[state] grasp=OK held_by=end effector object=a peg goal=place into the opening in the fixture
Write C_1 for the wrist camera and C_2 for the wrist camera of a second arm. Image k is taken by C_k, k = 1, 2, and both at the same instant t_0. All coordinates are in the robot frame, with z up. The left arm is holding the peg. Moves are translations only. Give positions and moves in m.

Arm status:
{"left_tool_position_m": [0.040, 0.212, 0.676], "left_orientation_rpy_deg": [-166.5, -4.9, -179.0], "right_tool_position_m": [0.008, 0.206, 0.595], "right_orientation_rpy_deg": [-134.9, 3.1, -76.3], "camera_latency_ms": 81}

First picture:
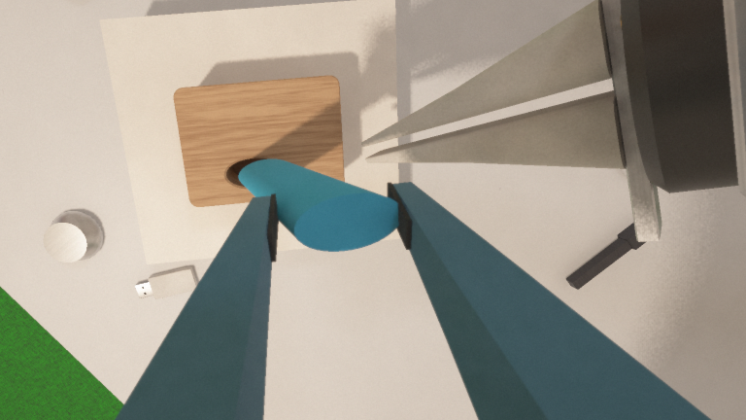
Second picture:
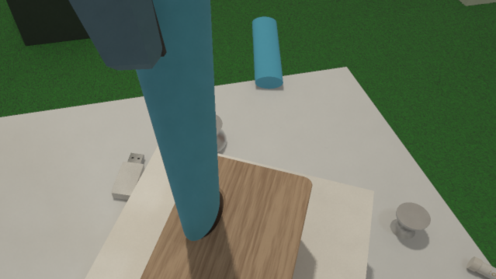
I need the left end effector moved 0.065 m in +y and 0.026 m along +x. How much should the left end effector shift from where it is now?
[0.026, 0.065, 0.000]
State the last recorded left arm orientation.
[-166.5, -4.9, -179.0]
